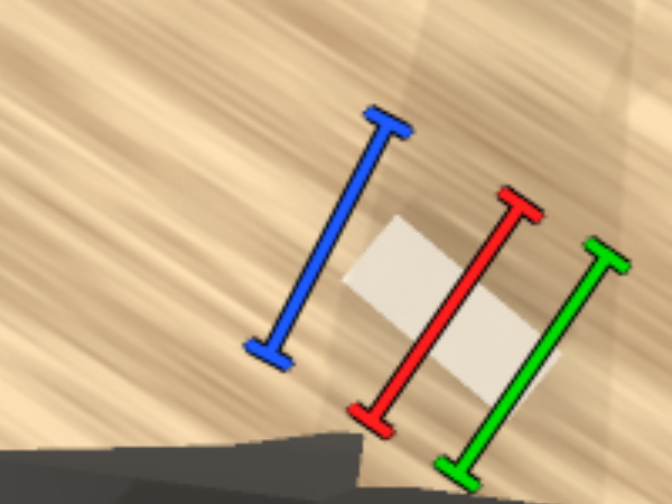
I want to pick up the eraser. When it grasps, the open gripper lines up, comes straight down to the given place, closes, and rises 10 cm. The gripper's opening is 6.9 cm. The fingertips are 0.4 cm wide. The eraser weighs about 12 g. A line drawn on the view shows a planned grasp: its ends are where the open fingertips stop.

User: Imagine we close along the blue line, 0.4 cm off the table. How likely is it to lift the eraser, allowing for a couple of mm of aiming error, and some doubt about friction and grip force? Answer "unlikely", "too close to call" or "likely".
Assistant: unlikely
